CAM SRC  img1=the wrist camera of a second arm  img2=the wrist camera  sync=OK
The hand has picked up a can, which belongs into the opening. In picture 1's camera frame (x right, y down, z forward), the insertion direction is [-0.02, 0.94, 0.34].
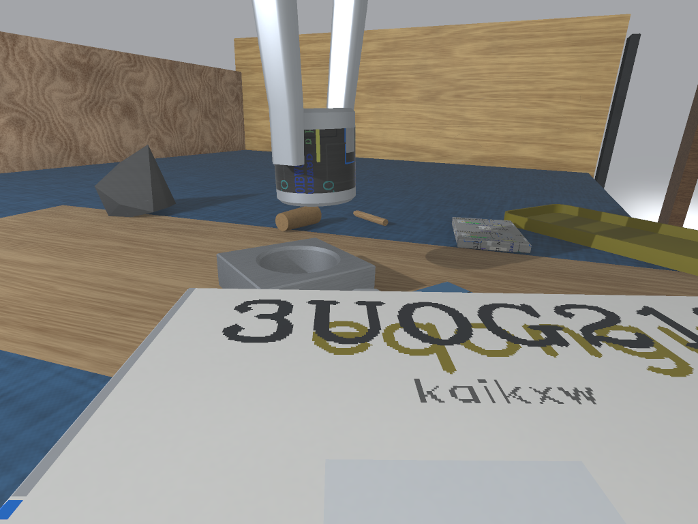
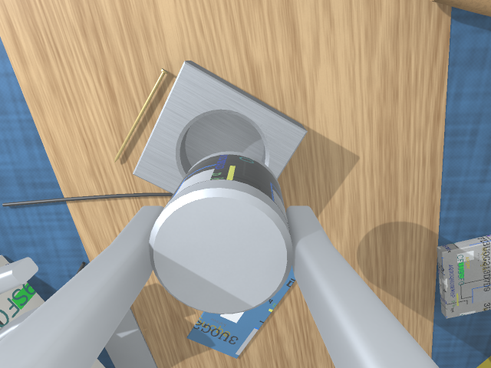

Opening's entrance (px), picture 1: (298, 258)
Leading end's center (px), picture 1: (316, 198)
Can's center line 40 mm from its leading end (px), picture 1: (313, 125)
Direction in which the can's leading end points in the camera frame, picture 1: [0.02, 0.94, 0.35]
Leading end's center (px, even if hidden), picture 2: (231, 199)
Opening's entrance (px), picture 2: (222, 157)
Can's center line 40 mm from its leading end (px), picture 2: (222, 245)
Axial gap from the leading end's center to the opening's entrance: 36.0 mm
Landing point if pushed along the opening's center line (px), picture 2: (233, 172)
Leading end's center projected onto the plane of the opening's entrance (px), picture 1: (316, 257)
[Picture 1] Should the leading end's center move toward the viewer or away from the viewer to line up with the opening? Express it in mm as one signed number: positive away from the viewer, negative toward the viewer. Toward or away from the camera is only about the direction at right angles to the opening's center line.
-0.5
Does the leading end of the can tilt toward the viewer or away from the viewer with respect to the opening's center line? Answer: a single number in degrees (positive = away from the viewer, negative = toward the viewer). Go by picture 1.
0
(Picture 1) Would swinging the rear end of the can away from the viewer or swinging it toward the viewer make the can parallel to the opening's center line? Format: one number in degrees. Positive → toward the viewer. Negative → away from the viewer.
0
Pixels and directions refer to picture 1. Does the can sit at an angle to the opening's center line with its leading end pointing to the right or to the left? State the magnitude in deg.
Right, 3°
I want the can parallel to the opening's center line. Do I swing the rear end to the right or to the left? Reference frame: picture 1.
Right
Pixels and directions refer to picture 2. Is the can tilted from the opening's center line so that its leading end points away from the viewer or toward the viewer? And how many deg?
Away, 2°
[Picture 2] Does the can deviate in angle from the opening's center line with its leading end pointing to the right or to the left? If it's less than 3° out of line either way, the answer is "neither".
neither
